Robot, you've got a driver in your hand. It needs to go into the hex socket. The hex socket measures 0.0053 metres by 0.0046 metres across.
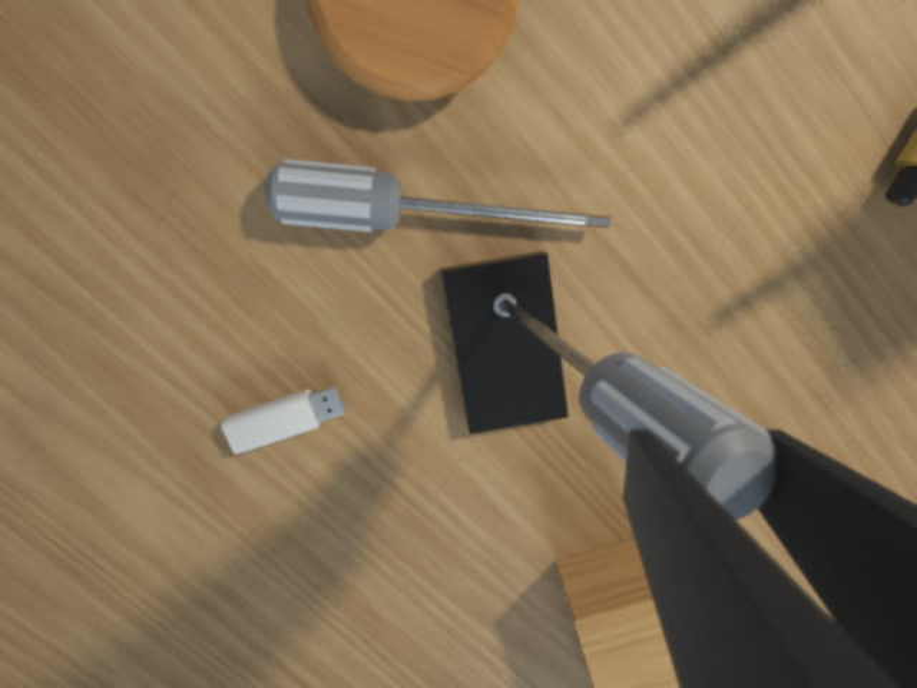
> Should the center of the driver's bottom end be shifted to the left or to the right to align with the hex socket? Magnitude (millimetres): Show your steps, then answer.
Tip at (505, 304), hex socket at (505, 305)
Gap along the axis ≈ 1.7 mm
Pushed straight in, it lands at (505, 303)
Its miss has a component of 0.2 px to the left
Scale that way ≈ 2.53 px/mm
Offset = 0.2 / 2.53 = 0.1 mm
=> Right, 0.1 mm

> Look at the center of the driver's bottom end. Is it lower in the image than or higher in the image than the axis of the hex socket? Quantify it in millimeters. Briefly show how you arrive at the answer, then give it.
Tip at (505, 304), hex socket at (505, 305)
Gap along the axis ≈ 1.7 mm
Pushed straight in, it lands at (505, 303)
Its miss has a component of 2.2 px toward the top of the picture
Scale that way ≈ 2.5 px/mm
Offset = 2.2 / 2.5 = 0.9 mm
=> Higher, 0.9 mm

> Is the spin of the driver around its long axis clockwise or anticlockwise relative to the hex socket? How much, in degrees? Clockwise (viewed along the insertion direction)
Hard to tell from this view: somewhere between 15 degrees clockwise and 14 degrees anticlockwise. A closer look or another angle would help.

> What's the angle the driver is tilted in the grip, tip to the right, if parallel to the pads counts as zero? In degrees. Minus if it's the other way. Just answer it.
-15

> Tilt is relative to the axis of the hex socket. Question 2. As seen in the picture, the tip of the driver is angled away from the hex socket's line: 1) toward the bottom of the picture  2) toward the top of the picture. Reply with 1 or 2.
2

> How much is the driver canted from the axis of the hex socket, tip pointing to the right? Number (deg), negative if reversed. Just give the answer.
-13

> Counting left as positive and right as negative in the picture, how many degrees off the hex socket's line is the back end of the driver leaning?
-13°

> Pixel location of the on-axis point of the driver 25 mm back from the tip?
(530, 323)

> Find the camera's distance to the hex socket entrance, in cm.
22.9 cm

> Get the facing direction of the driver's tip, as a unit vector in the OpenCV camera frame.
[-0.26, -0.32, 0.91]

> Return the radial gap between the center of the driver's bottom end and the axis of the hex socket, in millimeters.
0.9 mm
